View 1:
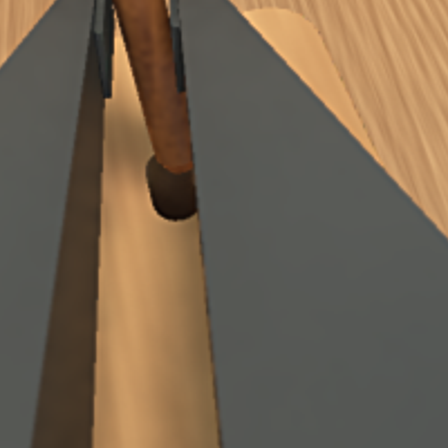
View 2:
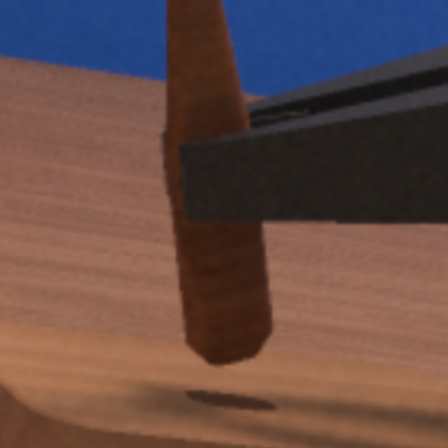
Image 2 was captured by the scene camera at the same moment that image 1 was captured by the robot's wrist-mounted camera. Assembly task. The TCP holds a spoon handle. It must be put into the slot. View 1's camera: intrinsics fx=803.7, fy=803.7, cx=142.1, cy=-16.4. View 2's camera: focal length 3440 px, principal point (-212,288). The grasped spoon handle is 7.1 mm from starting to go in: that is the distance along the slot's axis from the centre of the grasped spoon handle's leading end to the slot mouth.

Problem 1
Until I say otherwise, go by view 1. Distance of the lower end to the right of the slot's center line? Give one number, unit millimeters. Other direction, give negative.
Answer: 1.6
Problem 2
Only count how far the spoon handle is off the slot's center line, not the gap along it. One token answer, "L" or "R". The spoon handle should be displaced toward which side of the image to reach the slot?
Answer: L
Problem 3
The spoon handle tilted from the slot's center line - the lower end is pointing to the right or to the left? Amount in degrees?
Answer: 7.0° right
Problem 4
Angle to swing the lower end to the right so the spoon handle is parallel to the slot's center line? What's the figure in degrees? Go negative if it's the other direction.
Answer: -7.0
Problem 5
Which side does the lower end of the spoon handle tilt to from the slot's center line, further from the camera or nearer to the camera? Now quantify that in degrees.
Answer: 19.3° nearer
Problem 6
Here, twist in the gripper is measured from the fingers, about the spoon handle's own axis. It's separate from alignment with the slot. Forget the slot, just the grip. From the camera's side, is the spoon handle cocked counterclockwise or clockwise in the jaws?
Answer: counterclockwise
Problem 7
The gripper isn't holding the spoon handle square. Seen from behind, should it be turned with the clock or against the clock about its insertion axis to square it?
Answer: It should be turned with the clock.
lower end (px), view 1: (179,158)
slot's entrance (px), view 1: (173,184)
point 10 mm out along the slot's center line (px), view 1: (170,155)
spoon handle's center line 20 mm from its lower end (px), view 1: (156,70)
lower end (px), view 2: (232,357)
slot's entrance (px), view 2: (231,401)
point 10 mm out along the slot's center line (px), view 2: (243,343)
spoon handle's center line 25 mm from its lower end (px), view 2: (217,218)
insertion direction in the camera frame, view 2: [-0.17, 0.96, 0.21]
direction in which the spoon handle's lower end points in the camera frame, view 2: [0.15, 0.92, 0.37]
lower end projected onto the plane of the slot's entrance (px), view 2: (223,397)
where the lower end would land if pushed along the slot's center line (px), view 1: (181,178)
